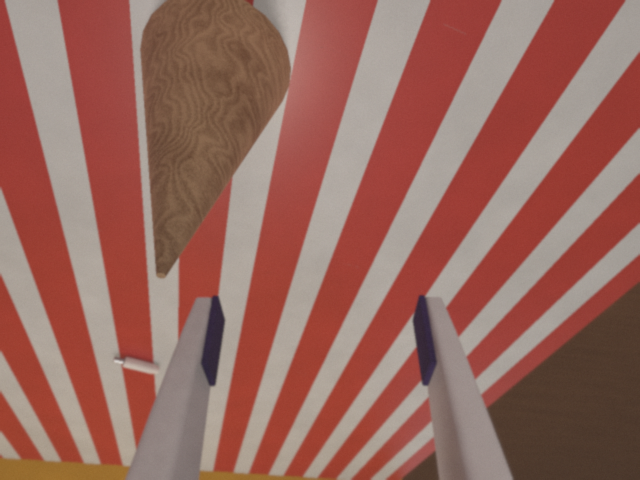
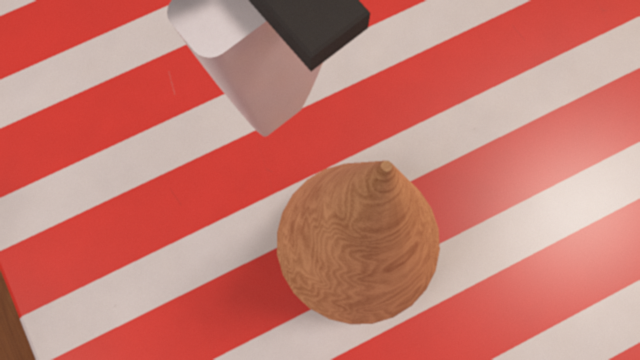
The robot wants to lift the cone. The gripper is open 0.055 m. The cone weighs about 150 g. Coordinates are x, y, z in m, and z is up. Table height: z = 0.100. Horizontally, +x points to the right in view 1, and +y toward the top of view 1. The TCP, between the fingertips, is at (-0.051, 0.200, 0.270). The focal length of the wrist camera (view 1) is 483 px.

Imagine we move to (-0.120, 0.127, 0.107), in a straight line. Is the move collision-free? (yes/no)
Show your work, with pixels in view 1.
Path of the gripper's tip: (318, 307) to (207, 153)
Height above the table: 0.170 m to 0.007 m
After 0.048 m, a finger hits the cone at (181, 248).
Answer: no

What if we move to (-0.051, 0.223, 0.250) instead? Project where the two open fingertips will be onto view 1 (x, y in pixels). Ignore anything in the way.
(219, 203) and (417, 202)

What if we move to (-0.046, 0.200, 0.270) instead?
(237, 307) and (430, 307)

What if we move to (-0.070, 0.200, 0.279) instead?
(146, 338) and (349, 337)

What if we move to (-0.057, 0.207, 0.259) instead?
(202, 263) and (392, 263)

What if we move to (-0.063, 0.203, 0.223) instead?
(201, 189) and (361, 189)

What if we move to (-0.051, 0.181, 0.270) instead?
(230, 342) and (404, 341)

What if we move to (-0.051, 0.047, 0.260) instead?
(268, 451) and (370, 451)
